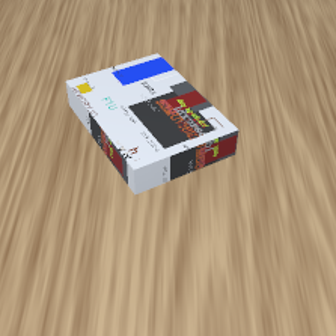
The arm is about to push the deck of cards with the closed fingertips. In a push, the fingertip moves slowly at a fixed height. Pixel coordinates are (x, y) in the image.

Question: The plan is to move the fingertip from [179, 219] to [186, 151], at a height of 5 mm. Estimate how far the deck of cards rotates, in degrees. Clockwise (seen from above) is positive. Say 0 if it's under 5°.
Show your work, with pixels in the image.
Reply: In the image, it goes mostly up.
The center of mass is at [147, 116]. Projected to the push's height, it's at [147, 122].
The push's line passes right of the center of mass.
Pushing up, right of the center of mass, turns it counterclockwise.
Answer: -10
